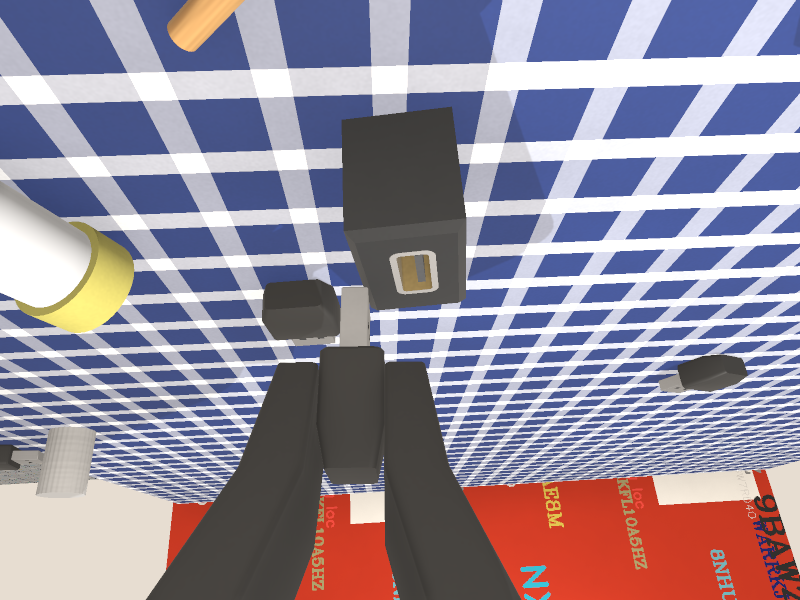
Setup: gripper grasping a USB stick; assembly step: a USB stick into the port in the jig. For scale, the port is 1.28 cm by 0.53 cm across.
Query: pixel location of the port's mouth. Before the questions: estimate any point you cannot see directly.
(415, 273)
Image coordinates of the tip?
(356, 302)
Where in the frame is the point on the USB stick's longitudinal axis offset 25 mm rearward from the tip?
(353, 444)
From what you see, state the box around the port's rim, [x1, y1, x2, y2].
[395, 253, 432, 291]
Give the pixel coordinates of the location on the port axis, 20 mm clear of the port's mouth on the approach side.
(424, 387)
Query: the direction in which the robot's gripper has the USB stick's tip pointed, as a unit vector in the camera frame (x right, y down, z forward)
[-0.01, -0.89, 0.45]
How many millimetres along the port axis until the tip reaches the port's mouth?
2 mm
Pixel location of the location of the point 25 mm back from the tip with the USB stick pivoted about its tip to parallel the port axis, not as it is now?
(360, 444)
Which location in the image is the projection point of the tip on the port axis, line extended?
(416, 283)
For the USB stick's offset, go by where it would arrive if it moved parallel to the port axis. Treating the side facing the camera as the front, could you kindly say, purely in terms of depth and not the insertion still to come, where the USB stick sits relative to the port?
Behind it
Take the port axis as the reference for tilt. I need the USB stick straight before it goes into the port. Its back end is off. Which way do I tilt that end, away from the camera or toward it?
Away from the camera.
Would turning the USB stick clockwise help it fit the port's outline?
No.
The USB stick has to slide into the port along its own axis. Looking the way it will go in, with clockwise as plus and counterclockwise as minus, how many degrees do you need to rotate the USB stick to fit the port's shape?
-7°
